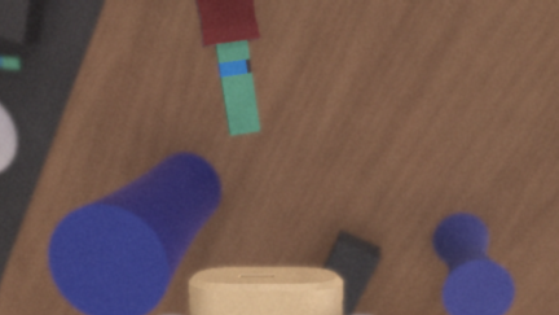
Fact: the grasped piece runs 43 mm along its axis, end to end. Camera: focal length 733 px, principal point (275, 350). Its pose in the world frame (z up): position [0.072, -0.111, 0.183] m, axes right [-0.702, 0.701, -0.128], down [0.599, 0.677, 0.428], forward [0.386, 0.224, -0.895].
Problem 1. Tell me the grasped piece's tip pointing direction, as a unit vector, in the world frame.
[0.58, 0.81, 0.12]

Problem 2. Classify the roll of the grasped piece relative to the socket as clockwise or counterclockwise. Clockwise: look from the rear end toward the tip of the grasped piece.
counterclockwise

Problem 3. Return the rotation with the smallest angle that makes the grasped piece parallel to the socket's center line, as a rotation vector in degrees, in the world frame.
[1, 0, -8]

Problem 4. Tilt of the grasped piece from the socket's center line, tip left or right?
right

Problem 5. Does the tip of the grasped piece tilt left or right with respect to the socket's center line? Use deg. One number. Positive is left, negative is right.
-8

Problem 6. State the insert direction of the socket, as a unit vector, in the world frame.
[0.69, 0.71, 0.13]
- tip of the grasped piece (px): (244, 133)
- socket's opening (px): (256, 275)
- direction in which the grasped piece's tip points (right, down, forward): [0.14, 0.94, 0.30]
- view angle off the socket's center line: 77°
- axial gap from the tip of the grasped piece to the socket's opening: 22 mm
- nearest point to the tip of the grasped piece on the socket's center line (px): (255, 133)
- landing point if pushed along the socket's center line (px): (246, 275)
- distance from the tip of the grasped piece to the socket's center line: 2 mm
